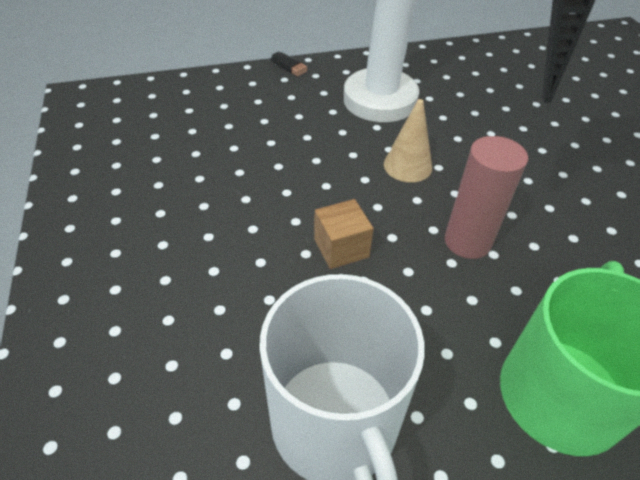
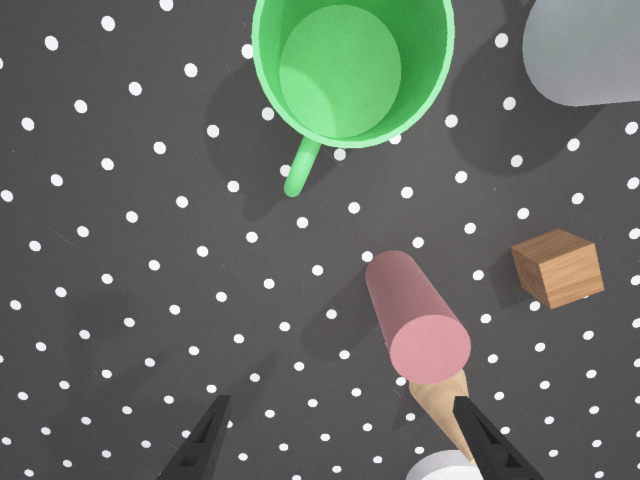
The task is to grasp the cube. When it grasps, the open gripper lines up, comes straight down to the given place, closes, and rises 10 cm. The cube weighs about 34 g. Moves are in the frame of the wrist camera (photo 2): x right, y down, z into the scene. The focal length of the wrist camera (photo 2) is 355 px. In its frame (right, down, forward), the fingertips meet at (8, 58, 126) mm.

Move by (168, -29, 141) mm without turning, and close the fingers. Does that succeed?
Yes
